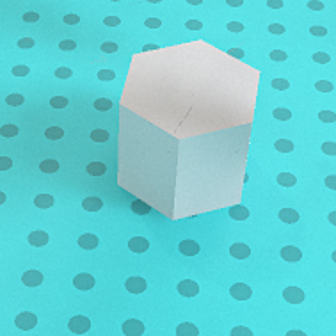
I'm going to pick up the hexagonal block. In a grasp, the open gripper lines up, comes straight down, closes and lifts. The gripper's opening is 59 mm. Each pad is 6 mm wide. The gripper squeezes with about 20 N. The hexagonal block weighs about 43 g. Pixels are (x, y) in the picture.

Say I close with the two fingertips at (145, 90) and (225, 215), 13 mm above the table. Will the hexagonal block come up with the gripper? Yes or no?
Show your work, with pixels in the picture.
Way in: clear.
The fingers overlap it by 23 mm from their tips.
Width at the pads: 39 mm
Once gripped, the pads press on it head-on.
Weight: about 43 g
Center of mass: (187, 129), 3 mm horizontally from the middle of where it's gripped
The pads can hold that.
Answer: Yes
